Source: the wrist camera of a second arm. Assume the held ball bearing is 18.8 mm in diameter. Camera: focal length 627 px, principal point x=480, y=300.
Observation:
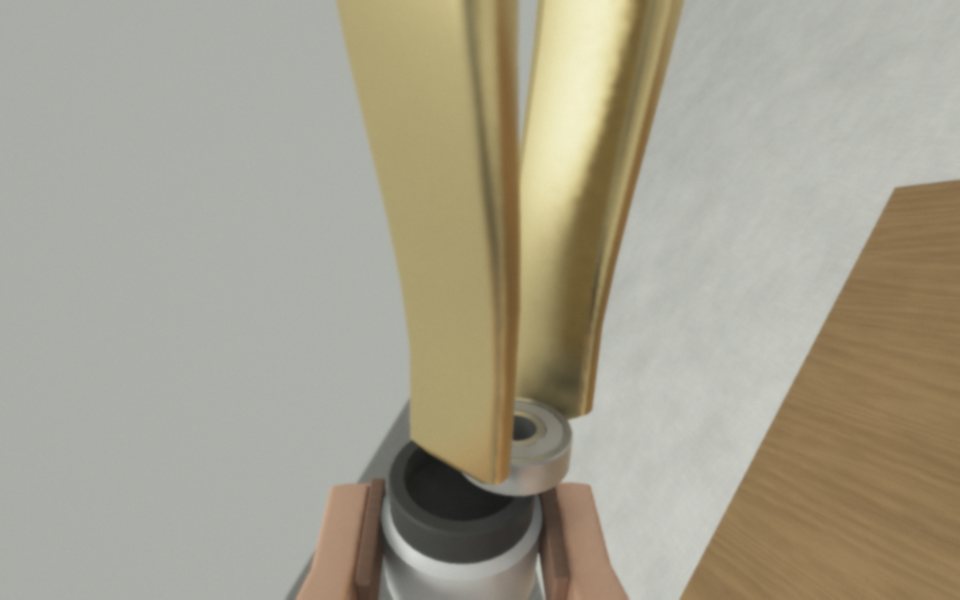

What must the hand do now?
Tilt the held ball bearing's tail end 7° toward the viewer, pivoting on its leading end. Shift the held ball bearing 8 mm to the left and 3 mm toward the viewer. Then slide it straight in.
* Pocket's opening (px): x=462, y=473
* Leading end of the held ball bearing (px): x=512, y=456
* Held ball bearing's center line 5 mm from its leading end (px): x=514, y=431
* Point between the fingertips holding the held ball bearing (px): x=504, y=431
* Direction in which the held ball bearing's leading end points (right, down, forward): [-0.03, 0.92, 0.40]
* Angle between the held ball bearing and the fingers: 0°
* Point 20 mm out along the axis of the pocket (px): x=464, y=374
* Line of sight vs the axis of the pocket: 44°
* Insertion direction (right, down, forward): [-0.03, 0.86, 0.51]
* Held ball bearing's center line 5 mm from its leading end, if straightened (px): x=514, y=433
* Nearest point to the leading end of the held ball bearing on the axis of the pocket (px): x=462, y=467
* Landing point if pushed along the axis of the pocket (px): x=512, y=462
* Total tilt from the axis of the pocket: 7°
